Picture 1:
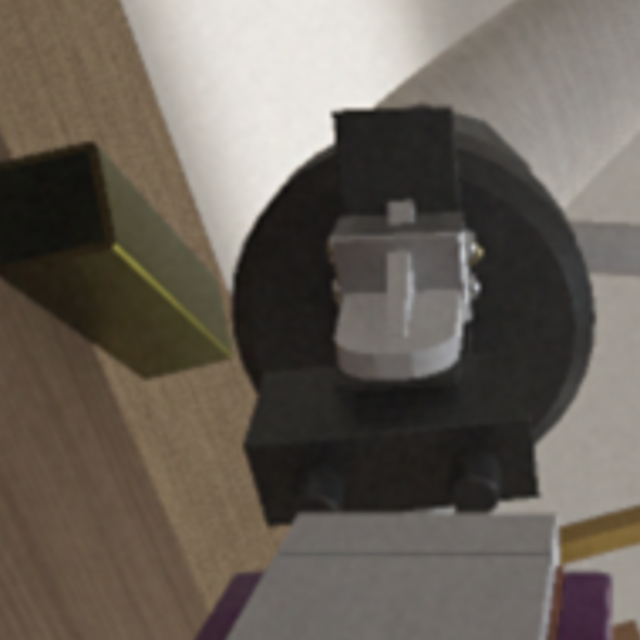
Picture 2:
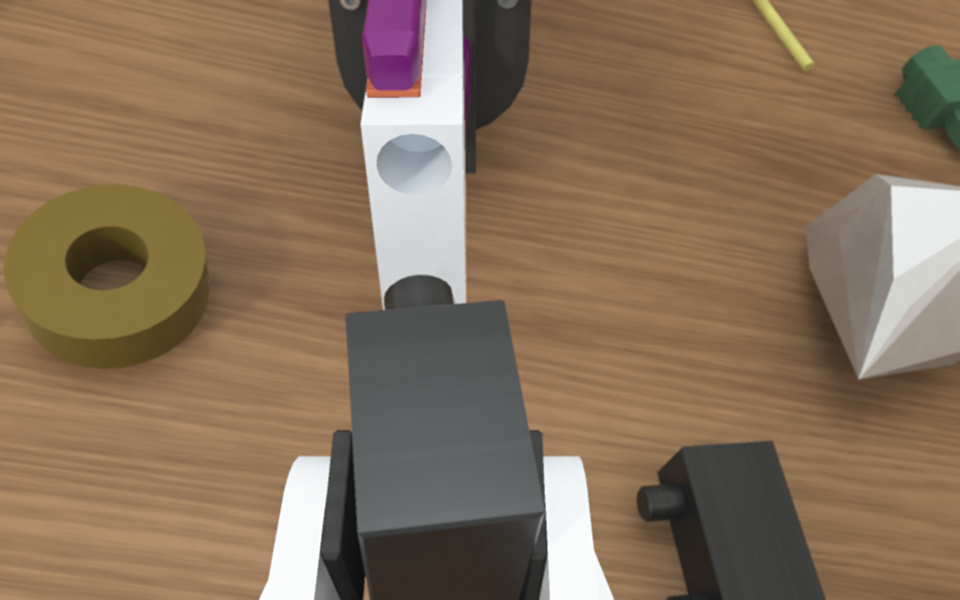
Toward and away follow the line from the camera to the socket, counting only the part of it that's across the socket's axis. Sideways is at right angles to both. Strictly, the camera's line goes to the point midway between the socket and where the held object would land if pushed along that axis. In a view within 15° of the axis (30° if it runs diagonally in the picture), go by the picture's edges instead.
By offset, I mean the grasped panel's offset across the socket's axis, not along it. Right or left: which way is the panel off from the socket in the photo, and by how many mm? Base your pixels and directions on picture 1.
Left, 7.2 mm
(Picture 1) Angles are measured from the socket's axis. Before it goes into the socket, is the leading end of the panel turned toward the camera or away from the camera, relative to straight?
away
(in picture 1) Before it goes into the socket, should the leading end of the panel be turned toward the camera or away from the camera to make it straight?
toward
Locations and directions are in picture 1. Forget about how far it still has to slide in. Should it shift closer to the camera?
Yes
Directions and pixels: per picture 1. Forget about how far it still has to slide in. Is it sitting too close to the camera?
No
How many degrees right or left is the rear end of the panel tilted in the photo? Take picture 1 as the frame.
10° left.
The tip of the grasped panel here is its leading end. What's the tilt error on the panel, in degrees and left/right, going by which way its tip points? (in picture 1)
10° right
